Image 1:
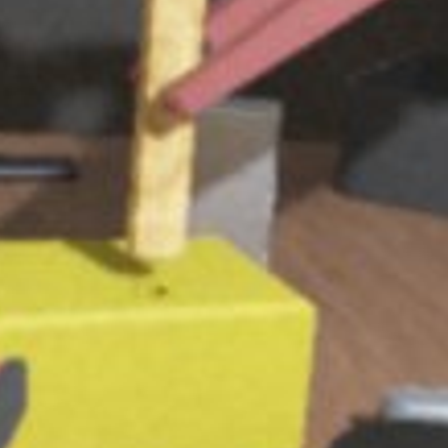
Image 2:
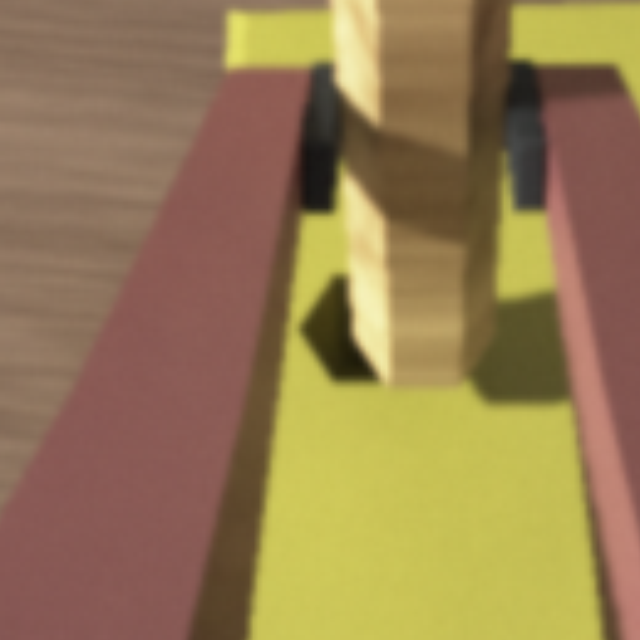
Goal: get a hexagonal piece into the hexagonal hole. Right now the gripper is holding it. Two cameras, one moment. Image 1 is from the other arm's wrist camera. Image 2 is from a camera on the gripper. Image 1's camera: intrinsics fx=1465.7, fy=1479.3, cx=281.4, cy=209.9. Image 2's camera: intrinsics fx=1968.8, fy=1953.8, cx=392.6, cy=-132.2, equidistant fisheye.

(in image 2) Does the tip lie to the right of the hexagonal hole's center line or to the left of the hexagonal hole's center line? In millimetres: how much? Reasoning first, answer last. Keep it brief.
Tip at [424, 339], hexagonal hole at [369, 327]
Gap along the axis ≈ 6.5 mm
Pushed straight in, it lands at [424, 370]
Its miss has a component of 53.9 px to the right
Scale that way ≈ 10.44 px/mm
Offset = 53.9 / 10.44 = 5.2 mm
=> right, 5.2 mm

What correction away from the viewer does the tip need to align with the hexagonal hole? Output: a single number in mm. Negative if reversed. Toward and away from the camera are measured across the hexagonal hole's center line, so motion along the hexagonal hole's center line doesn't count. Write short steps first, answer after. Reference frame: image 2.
Image 2: tip at [424, 339], hexagonal hole at [369, 327]
Image 1: tip at [153, 253], hexagonal hole at [139, 289]
Let g be the gap along the axis, d the offset away from image 2's camera, and s the offset to the right in image 2
s ≈ 5.2 mm
In image 2 it looks -1.4 mm out along the axis: 0.47 g + 0.88 d - 0.03 s = -1.4
In image 1 it looks 8.2 mm out along the axis: 0.95 g - 0.11 d + 0.29 s = 8.2
Solving: g = 6.5 mm, d = -4.9 mm
=> 4.9

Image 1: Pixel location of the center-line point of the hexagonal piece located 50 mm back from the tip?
[171, 33]

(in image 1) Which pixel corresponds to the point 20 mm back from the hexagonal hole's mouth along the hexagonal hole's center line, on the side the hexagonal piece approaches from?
[146, 202]

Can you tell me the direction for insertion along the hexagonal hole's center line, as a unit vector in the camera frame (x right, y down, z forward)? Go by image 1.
[-0.10, 0.96, 0.25]

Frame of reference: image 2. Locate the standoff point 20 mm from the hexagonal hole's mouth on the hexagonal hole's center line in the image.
[364, 222]

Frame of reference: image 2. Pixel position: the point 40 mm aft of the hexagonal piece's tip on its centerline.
[423, 96]

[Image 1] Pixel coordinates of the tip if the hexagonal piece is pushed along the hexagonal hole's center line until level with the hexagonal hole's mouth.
[151, 281]

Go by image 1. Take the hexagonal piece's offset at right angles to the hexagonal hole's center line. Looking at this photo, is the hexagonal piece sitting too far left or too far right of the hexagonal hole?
It's sitting too far right.

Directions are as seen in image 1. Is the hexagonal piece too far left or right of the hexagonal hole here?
right
